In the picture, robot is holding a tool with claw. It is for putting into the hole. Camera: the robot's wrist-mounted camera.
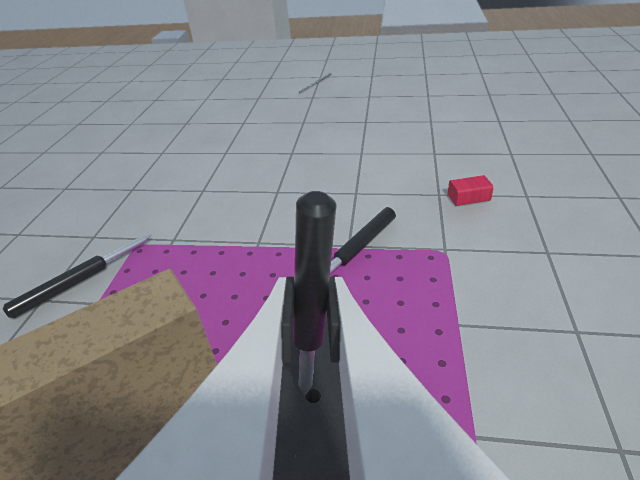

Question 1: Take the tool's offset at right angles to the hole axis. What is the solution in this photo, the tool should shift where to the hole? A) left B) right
B

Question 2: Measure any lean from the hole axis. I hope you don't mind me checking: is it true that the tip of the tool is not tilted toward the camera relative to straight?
Yes

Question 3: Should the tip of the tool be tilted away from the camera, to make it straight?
No

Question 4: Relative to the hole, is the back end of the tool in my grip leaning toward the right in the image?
Yes

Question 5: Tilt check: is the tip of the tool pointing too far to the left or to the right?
left

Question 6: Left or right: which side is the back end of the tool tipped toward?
Right
